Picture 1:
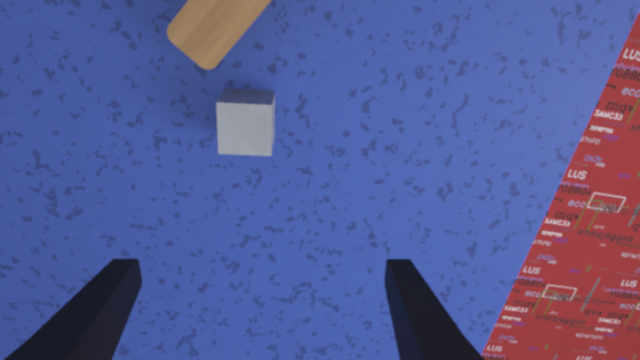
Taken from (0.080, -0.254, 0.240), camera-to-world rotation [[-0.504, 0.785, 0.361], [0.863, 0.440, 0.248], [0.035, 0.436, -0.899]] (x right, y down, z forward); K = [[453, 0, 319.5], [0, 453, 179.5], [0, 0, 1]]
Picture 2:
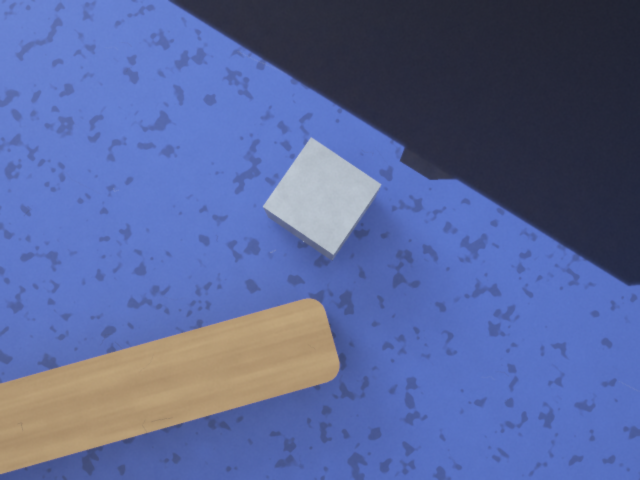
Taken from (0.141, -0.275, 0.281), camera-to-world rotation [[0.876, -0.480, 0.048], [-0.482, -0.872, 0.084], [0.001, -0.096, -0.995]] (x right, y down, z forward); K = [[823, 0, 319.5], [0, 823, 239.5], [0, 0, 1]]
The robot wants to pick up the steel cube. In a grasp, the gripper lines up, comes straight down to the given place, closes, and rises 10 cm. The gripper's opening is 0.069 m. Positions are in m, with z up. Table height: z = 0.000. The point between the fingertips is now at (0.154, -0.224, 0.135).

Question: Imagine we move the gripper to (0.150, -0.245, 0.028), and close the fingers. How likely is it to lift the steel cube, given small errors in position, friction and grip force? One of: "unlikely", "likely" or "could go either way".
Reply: could go either way

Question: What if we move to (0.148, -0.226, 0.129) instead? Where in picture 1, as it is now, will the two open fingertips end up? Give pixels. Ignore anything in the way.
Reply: (151, 239) and (390, 240)
